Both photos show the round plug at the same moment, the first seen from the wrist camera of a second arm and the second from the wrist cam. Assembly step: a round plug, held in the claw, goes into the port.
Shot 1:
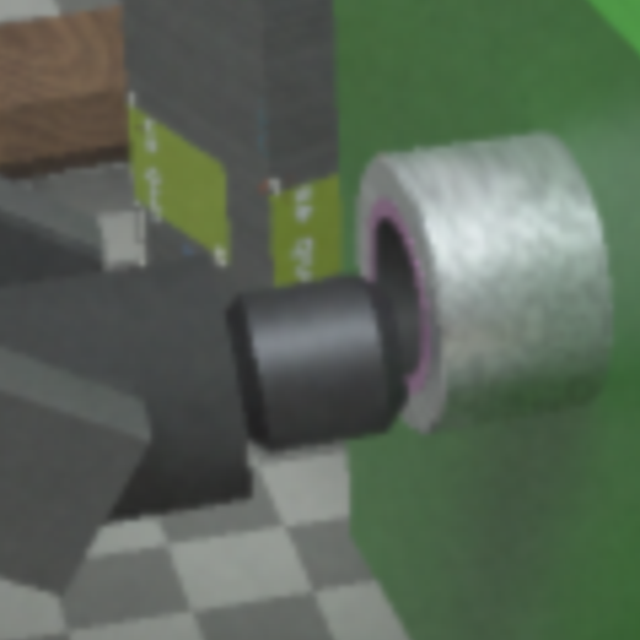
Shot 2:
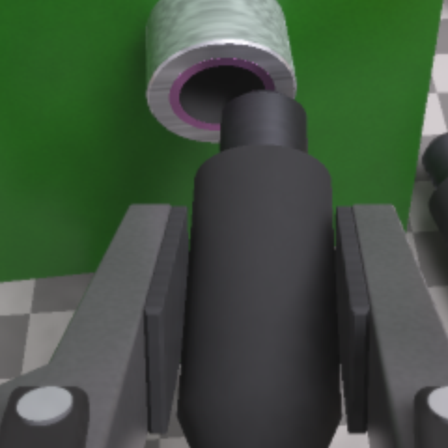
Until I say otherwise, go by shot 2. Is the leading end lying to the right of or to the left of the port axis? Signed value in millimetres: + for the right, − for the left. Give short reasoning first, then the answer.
Leading end at (264, 108), port at (222, 95)
Gap along the axis ≈ 2.3 mm
Pushed straight in, it lands at (262, 97)
Its miss has a component of 39.4 px to the right
Scale that way ≈ 6.29 px/mm
Offset = 39.4 / 6.29 = 6.3 mm
Answer: +6.3
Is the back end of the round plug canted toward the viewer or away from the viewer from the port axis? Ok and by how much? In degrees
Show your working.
If it were straight, the round plug would be seen about 49° from end-on
It's seen about 53° from end-on
Its back end leans 53 - 49 = 4° away from the viewer, so its leading end points toward the viewer
Answer: 4 degrees away
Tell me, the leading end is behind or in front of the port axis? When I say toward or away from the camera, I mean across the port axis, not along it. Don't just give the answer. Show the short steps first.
Shot 2: leading end at (264, 108), port at (222, 95)
Shot 1: leading end at (395, 349), port at (397, 296)
Let g be the gap along the axis, d the offset away from shot 2's camera, and s the offset to the right in shot 2
s ≈ 6.3 mm
In shot 2 it looks 2.7 mm out along the axis: 0.74 g + 0.68 d - 0.02 s = 2.7
In shot 1 it looks 4.3 mm across the axis (down is positive): 0.89 d + 0.46 s = 4.3
Solving: g = 2.4 mm, d = 1.6 mm
Answer: behind
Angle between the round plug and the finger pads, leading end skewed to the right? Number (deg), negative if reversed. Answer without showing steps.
0
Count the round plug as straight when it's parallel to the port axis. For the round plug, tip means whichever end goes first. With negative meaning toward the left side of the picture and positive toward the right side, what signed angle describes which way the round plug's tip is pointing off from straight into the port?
+7°
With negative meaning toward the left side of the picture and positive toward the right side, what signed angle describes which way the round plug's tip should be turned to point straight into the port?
-7°
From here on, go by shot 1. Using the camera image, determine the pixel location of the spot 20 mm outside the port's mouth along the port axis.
(166, 332)
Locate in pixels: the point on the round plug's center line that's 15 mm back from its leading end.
(217, 379)
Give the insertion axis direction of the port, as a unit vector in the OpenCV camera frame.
[0.91, -0.19, 0.36]
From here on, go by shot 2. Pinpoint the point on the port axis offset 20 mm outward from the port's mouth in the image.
(233, 198)
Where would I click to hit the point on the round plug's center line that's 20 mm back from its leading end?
(262, 219)
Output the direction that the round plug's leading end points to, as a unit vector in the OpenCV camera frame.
[0.00, -0.74, 0.67]
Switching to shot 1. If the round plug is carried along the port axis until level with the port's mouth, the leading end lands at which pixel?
(421, 345)
